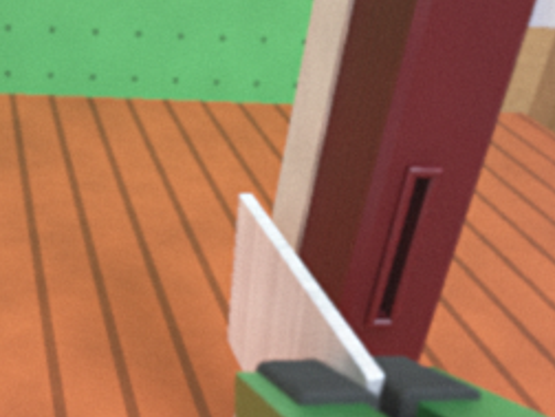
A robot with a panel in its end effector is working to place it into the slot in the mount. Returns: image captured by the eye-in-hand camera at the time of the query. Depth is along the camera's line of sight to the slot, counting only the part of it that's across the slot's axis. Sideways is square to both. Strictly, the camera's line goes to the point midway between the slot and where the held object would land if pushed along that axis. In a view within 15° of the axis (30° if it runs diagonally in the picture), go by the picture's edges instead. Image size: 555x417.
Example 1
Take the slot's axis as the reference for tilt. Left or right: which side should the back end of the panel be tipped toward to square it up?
Left
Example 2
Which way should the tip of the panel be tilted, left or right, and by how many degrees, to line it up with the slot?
Right, 3 degrees
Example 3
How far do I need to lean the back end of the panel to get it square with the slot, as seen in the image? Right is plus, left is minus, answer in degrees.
-3°
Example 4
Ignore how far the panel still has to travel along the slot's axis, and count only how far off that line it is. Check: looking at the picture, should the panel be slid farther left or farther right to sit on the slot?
Farther right
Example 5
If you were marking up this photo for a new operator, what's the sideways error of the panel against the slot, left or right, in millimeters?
Left, 29 mm
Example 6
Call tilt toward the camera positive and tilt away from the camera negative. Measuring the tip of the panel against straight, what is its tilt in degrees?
-2°
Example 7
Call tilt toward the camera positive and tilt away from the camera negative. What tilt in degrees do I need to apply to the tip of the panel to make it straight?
+2°
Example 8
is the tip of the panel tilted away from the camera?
yes
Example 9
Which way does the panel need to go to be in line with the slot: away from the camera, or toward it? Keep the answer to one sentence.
It needs to go away from the camera.
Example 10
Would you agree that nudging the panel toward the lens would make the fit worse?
Yes
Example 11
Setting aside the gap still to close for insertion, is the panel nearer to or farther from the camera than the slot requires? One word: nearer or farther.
nearer
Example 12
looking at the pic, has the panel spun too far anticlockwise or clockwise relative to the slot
anticlockwise
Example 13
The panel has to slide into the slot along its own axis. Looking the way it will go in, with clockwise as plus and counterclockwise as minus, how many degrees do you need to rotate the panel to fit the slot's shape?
+4°
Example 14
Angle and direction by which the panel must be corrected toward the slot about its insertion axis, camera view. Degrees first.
4° clockwise
